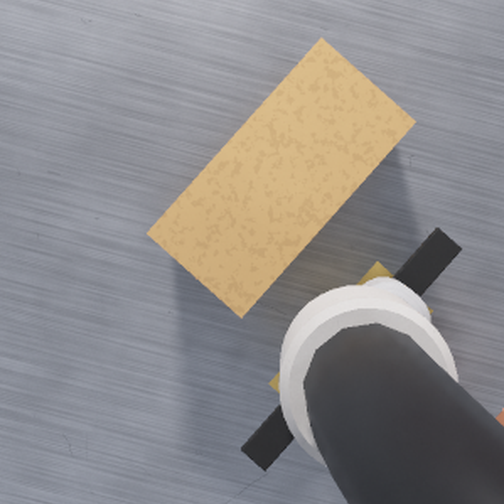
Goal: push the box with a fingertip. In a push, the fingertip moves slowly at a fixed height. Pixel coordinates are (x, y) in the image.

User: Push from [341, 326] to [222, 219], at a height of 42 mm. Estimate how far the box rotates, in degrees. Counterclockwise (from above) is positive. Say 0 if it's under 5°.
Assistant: -29
